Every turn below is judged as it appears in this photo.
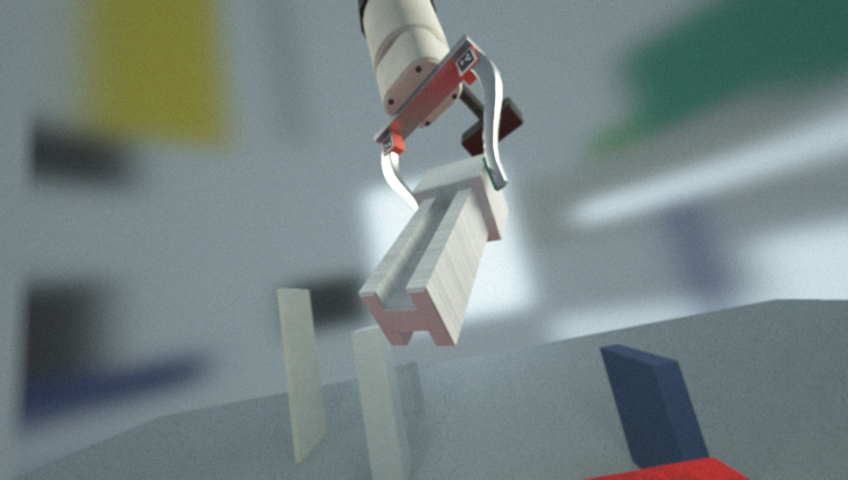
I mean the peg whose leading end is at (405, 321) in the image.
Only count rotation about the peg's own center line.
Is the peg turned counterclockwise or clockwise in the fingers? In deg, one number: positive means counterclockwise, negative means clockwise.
-22
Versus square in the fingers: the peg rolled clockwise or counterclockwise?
clockwise
